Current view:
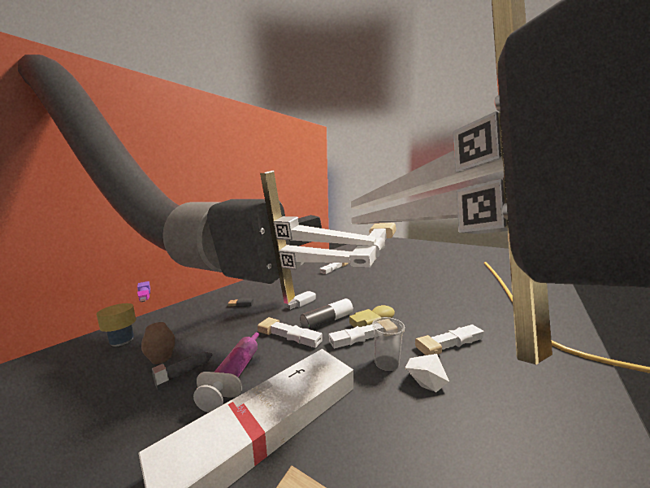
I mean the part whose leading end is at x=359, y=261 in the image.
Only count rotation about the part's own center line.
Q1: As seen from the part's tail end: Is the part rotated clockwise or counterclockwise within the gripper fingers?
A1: Clockwise
